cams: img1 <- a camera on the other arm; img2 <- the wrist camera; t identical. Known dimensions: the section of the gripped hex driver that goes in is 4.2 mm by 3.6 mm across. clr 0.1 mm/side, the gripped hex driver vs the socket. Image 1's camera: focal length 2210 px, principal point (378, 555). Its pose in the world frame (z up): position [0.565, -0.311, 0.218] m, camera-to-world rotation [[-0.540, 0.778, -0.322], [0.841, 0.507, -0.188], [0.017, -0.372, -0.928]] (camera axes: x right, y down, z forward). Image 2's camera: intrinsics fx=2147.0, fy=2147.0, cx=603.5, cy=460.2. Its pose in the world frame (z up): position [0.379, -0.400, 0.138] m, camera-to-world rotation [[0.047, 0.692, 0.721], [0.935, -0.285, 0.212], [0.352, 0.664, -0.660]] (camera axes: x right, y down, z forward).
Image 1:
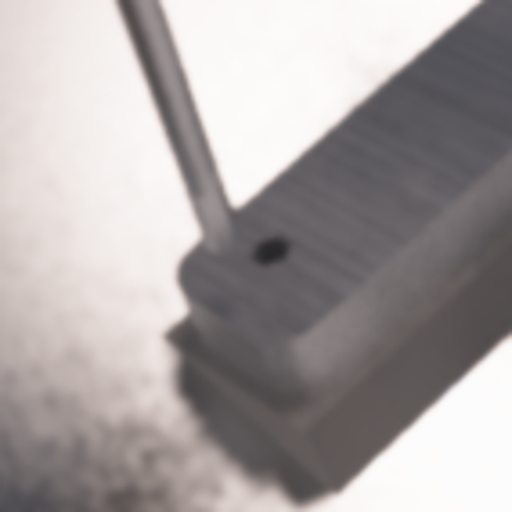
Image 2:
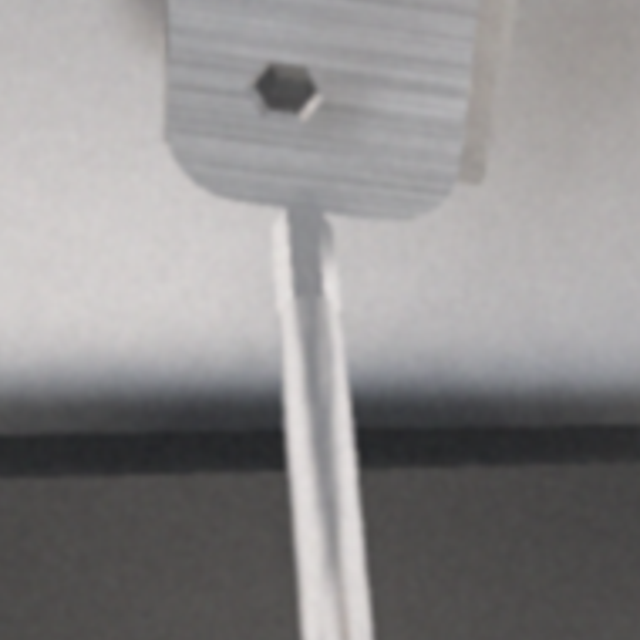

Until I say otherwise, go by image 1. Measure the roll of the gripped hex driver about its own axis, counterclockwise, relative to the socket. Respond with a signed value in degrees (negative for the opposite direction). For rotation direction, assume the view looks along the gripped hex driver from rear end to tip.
+4.6
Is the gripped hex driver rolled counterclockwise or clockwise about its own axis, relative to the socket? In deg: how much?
Counterclockwise, 4.6 deg
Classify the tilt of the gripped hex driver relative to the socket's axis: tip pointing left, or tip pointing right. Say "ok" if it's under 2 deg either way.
Left
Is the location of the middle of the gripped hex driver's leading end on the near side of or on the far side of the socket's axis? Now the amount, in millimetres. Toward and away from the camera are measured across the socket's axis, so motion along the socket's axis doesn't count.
Near side, 4.8 mm
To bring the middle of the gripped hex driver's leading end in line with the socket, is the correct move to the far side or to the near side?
Far side
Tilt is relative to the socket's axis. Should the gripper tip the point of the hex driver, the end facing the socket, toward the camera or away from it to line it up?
Toward the camera
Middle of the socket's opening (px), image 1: (270, 247)
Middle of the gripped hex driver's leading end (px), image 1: (224, 241)
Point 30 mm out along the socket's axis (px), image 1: (177, 29)
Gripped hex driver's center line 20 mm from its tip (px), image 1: (178, 114)
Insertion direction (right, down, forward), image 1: [0.26, 0.59, 0.76]
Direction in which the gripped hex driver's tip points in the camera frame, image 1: [0.15, 0.47, 0.87]
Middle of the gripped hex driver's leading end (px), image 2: (301, 225)
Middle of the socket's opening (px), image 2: (284, 92)
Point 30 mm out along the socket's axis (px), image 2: (214, 359)
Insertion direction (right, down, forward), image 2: [0.03, -0.67, 0.74]
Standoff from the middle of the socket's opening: 7.5 mm
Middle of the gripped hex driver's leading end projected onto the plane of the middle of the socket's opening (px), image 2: (315, 165)
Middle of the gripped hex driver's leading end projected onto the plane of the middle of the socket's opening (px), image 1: (246, 291)
